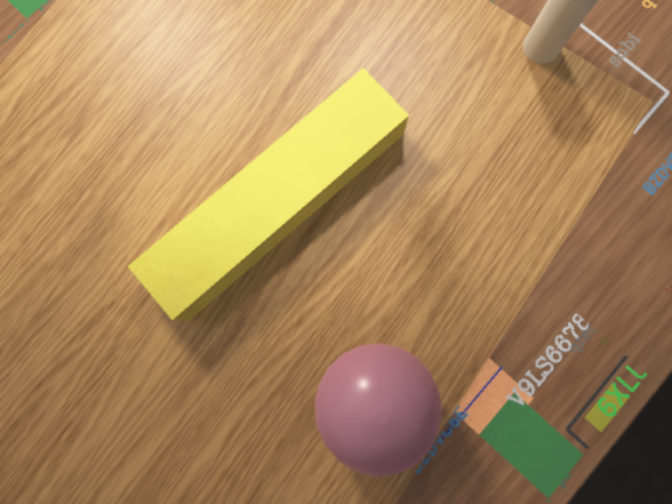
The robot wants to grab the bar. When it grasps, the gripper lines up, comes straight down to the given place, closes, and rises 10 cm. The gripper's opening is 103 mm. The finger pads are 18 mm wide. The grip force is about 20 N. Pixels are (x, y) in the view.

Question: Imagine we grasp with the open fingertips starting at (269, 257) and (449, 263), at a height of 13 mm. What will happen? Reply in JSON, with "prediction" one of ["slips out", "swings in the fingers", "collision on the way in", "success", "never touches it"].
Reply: {"prediction": "collision on the way in"}
